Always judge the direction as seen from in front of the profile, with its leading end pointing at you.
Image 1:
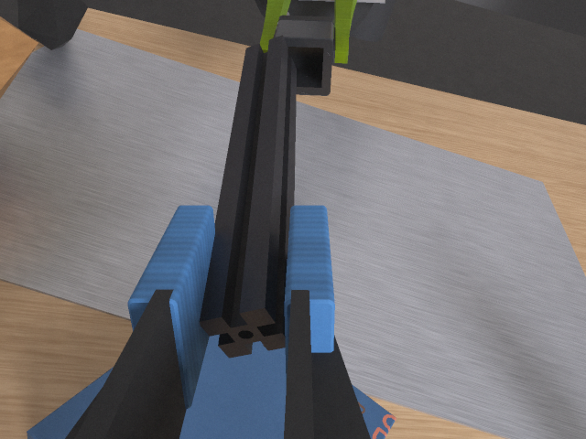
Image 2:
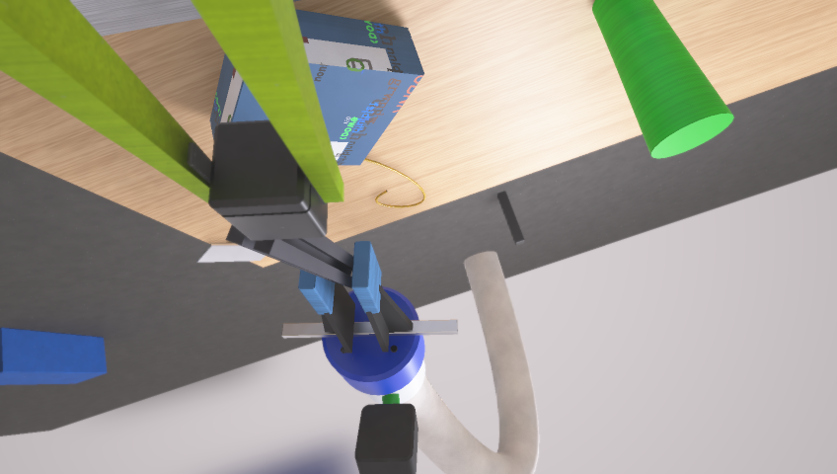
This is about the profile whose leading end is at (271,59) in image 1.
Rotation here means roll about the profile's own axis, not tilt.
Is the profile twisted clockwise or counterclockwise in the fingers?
Clockwise

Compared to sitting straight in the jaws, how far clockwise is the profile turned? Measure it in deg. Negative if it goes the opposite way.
20
